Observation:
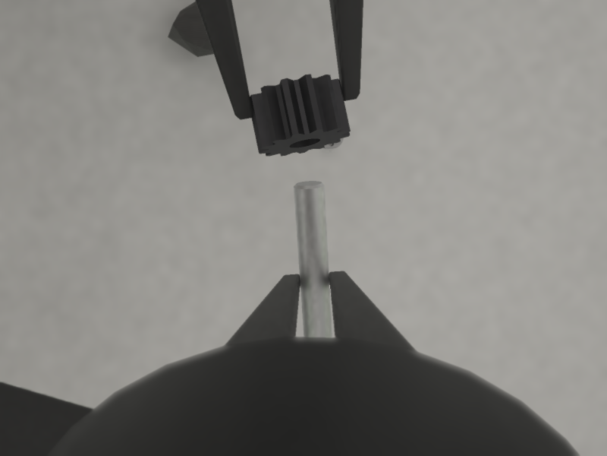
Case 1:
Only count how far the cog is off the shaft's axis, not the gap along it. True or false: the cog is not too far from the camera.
False

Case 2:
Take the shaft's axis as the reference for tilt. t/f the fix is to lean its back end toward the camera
true

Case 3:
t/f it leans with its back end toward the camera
false

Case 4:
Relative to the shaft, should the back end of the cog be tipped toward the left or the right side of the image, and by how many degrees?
Toward the right side, 8 degrees

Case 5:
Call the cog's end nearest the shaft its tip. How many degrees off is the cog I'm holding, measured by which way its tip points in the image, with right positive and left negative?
8°
